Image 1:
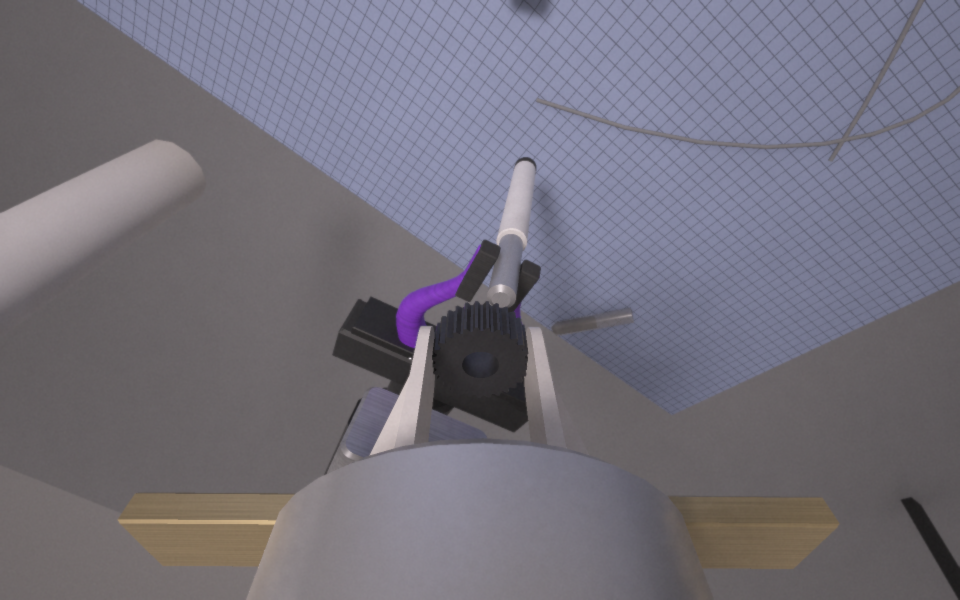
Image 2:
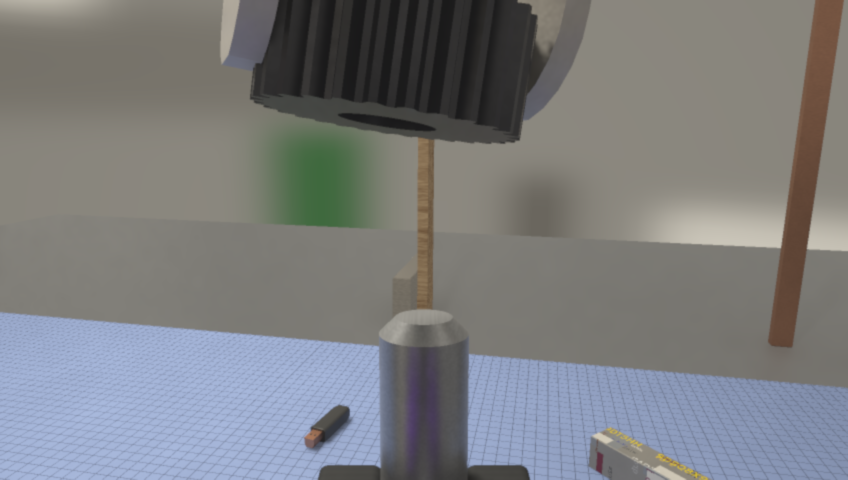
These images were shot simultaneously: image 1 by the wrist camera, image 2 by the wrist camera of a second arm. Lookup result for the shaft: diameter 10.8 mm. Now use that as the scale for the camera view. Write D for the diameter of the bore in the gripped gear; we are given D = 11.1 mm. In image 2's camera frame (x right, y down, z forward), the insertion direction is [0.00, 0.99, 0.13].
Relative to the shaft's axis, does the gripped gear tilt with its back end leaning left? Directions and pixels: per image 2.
No
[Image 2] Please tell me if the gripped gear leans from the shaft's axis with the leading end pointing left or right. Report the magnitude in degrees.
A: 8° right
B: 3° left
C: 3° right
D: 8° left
D
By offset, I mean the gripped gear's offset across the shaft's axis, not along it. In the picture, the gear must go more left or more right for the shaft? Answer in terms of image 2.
More right
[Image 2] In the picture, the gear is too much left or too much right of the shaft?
Too much left
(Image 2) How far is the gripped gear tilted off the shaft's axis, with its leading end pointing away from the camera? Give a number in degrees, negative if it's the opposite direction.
-2
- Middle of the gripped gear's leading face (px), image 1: [480, 337]
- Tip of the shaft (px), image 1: [500, 299]
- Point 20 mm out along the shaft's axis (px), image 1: [494, 335]
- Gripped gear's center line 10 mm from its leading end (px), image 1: [480, 359]
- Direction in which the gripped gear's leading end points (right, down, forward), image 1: [0.00, -0.60, 0.80]
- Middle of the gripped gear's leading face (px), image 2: [387, 122]
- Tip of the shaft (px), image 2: [424, 316]
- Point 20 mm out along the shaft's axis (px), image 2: [424, 146]
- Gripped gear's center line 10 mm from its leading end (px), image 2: [399, 31]
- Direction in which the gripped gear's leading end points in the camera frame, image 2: [-0.14, 0.99, 0.09]
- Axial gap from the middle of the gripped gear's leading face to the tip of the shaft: 22.5 mm
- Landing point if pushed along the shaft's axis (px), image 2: [389, 319]
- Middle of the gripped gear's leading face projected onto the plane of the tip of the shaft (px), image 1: [489, 297]
